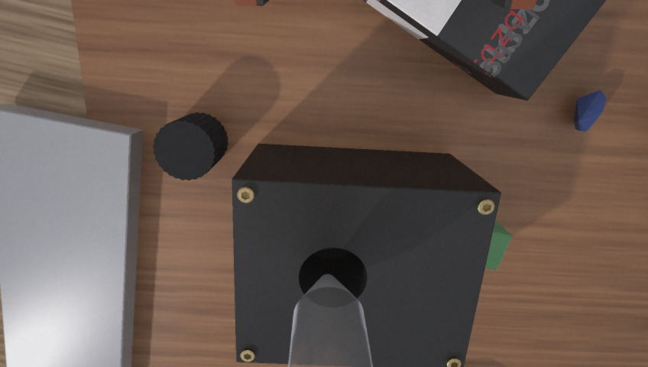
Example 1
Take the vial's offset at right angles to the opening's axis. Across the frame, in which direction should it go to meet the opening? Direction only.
right

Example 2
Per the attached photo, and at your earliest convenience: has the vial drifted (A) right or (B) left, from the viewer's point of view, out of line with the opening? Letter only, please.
B

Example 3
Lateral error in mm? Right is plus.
-2 mm
